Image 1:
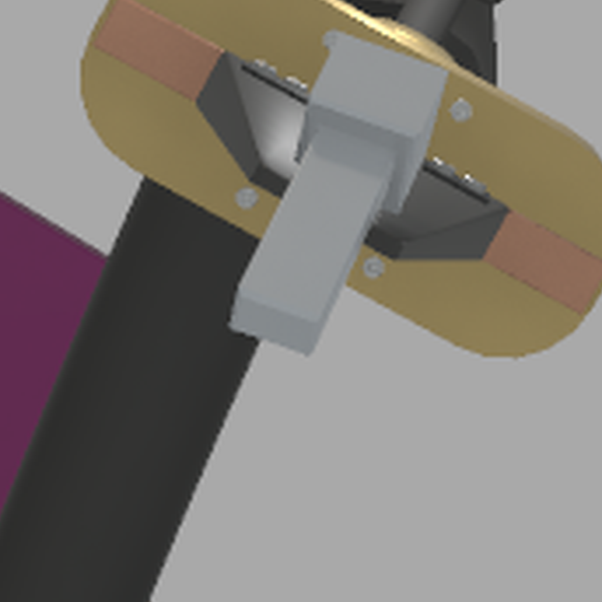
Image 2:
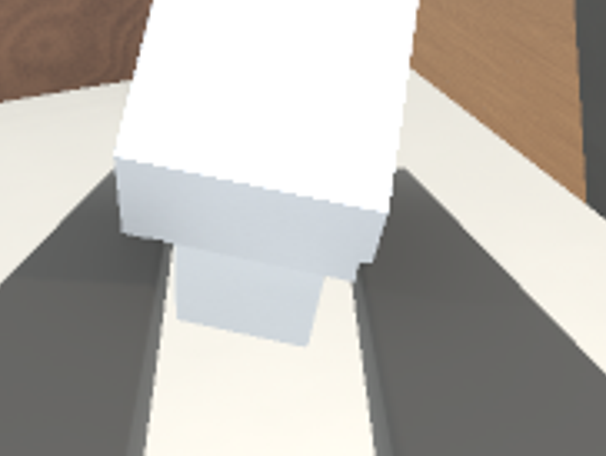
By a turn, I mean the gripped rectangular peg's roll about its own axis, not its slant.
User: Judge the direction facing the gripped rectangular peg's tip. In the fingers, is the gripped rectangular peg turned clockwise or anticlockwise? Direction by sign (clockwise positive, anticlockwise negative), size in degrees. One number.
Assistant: -11
